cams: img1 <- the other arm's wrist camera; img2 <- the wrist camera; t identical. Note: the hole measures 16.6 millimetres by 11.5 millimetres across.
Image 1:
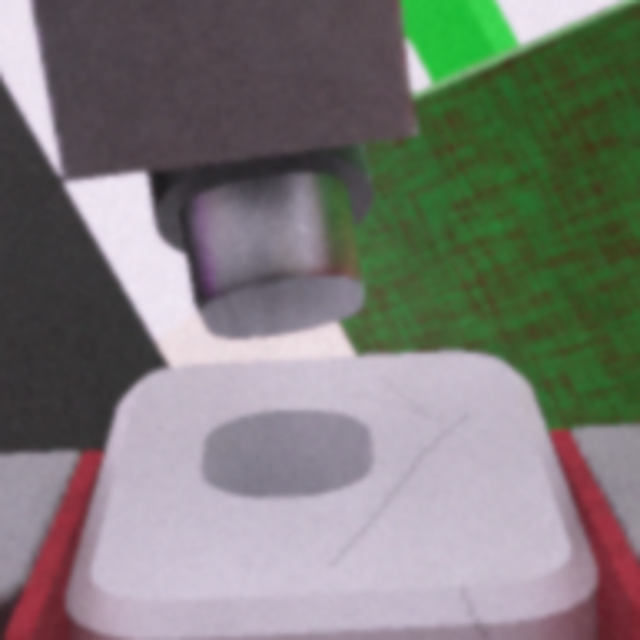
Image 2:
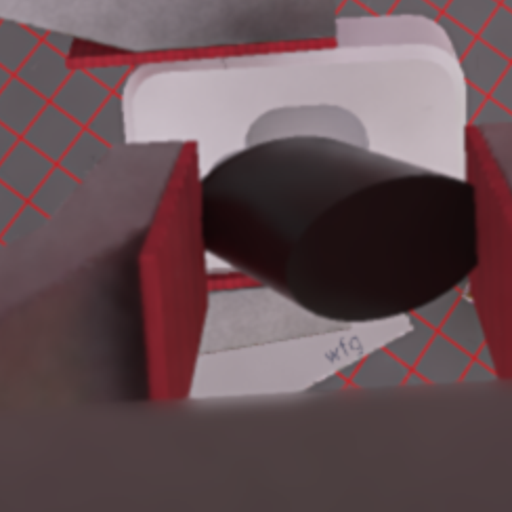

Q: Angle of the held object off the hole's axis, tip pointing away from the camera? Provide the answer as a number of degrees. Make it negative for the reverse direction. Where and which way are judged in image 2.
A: 12
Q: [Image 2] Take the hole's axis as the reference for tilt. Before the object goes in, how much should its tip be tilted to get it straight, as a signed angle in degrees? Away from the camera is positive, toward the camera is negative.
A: -12°
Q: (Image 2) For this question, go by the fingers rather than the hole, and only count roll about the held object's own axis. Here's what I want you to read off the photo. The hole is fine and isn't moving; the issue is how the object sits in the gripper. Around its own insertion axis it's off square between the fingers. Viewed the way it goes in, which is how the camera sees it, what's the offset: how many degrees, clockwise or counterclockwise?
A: 2 degrees counterclockwise
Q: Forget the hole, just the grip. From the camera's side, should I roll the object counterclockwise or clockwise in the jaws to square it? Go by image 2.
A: clockwise
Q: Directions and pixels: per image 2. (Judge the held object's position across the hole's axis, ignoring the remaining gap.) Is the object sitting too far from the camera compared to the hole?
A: Yes
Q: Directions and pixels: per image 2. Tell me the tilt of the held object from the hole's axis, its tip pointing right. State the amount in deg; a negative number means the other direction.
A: -28
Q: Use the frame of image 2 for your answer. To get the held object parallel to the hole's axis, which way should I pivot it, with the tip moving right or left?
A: right
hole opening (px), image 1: [287, 451]
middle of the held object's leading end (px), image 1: [283, 309]
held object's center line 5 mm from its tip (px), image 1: [269, 233]
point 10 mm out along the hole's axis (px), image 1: [281, 308]
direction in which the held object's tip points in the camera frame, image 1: [0.19, 0.95, -0.26]
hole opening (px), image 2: [306, 146]
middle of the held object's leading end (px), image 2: [257, 186]
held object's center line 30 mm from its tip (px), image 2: [388, 243]
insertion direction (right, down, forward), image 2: [-0.04, -0.25, 0.97]
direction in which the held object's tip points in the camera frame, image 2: [-0.51, -0.06, 0.86]
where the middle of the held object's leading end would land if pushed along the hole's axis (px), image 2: [261, 151]
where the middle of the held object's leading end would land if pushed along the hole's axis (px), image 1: [291, 484]
